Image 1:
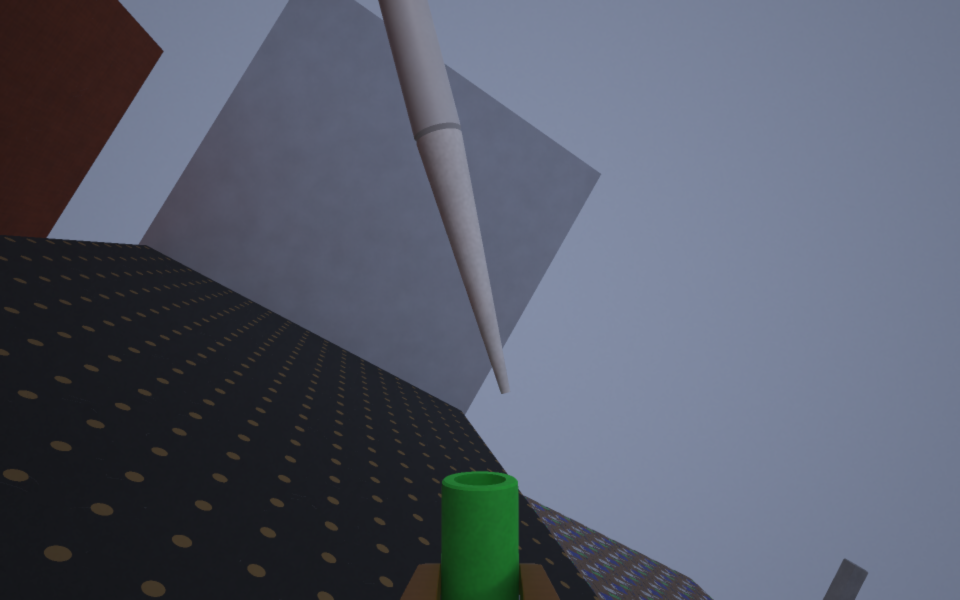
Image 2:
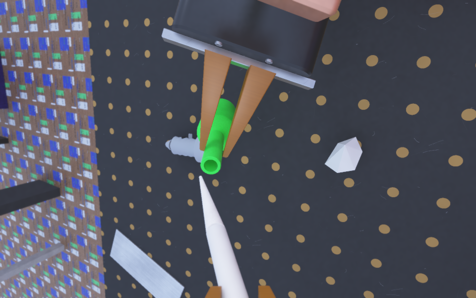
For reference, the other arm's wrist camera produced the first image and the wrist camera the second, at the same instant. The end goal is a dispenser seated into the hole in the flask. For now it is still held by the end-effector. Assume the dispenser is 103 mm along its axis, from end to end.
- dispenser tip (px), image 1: (505, 392)
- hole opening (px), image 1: (479, 479)
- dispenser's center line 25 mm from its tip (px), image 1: (469, 255)
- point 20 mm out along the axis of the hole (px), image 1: (479, 361)
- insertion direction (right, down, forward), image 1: [0.00, 0.99, -0.11]
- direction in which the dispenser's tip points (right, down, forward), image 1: [0.25, 0.97, -0.03]
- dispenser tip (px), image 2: (200, 177)
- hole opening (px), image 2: (210, 165)
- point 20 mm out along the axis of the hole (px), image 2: (207, 182)
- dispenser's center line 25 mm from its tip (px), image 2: (207, 201)
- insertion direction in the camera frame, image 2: [0.00, -0.42, 0.91]
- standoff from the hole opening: 15 mm
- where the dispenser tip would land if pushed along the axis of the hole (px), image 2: (203, 165)
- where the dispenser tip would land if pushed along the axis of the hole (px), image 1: (506, 477)

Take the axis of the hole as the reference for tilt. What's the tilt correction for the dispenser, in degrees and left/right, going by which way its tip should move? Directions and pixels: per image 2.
15° right

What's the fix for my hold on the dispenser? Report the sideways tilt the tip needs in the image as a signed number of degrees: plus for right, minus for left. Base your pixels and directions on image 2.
15°

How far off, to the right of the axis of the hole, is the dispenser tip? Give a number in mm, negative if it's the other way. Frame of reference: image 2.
-5

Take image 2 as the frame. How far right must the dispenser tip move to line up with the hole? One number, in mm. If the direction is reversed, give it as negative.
5

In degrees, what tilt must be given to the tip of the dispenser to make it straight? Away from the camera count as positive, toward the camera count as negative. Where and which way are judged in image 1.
-5°

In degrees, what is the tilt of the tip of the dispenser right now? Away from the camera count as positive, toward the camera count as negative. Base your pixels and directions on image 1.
+5°
